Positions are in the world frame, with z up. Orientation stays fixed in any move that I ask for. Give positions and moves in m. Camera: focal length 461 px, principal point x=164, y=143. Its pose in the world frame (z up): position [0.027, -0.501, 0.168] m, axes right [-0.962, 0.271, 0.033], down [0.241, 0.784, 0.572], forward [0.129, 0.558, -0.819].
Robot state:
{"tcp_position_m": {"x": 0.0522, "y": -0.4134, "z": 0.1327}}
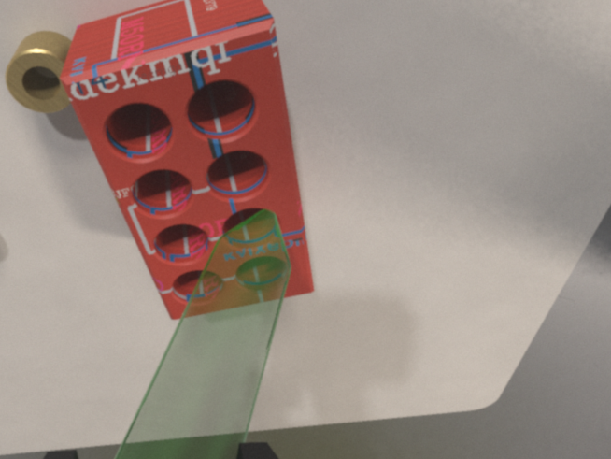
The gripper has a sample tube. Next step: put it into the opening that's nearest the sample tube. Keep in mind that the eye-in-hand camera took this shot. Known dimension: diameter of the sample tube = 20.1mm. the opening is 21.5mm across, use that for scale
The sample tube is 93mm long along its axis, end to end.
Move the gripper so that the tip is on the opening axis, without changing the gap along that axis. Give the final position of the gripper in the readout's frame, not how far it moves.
{"x": 0.0577, "y": -0.4074, "z": 0.1327}

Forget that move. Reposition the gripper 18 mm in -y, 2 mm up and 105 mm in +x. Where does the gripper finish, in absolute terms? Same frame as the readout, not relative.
{"x": 0.1572, "y": -0.4314, "z": 0.1347}
